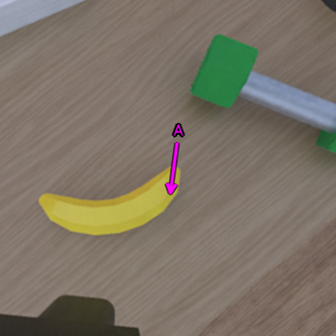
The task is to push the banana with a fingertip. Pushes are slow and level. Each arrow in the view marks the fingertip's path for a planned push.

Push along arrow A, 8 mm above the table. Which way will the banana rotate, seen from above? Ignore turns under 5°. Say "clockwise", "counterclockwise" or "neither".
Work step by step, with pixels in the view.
The push goes from [176, 143] to [170, 192].
In the view, it goes mostly down.
The center of mass is at [114, 207].
The push's line passes right of the center of mass.
Pushing down, right of the center of mass, turns it clockwise.
Answer: clockwise
